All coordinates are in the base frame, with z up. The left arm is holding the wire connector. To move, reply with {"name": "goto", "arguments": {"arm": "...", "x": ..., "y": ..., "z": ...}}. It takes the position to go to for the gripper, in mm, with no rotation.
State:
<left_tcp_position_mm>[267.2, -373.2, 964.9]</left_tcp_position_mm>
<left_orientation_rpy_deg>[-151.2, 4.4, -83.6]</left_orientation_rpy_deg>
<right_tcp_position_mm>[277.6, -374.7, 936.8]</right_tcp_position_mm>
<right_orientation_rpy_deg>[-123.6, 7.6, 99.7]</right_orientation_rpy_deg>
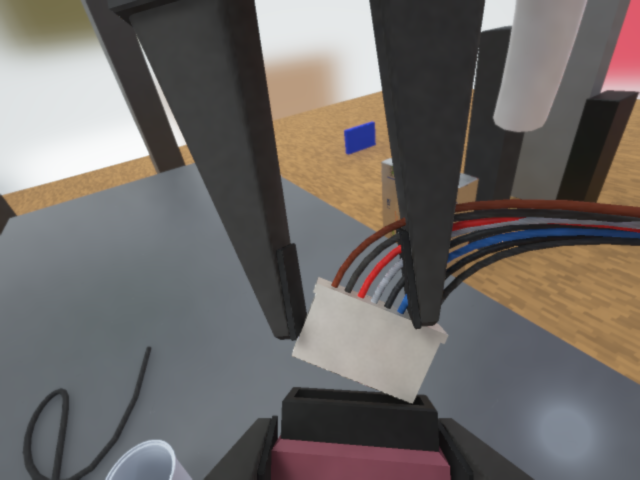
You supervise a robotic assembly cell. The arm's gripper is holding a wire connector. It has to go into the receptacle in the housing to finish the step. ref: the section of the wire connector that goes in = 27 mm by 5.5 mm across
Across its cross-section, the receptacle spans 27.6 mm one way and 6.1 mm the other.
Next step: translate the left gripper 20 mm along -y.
{"name": "goto", "arguments": {"arm": "left", "x": 267.2, "y": -393.2, "z": 964.9}}
